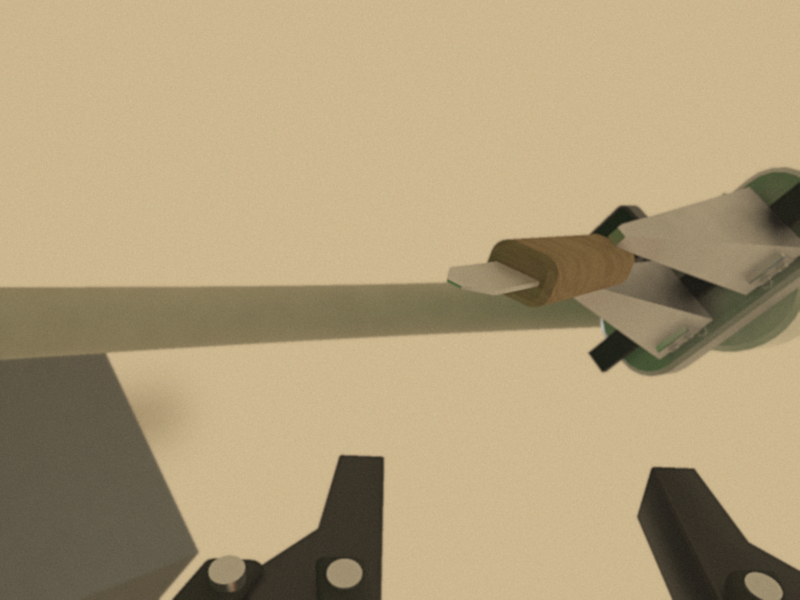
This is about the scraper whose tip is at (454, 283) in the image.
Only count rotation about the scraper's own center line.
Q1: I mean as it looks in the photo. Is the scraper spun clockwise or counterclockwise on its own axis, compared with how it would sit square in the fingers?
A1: counterclockwise
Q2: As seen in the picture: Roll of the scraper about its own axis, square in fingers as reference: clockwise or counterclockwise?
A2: counterclockwise
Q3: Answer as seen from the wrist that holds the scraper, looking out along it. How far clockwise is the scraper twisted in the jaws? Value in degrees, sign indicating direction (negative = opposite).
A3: 26
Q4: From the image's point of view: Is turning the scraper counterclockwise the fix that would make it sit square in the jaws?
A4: no
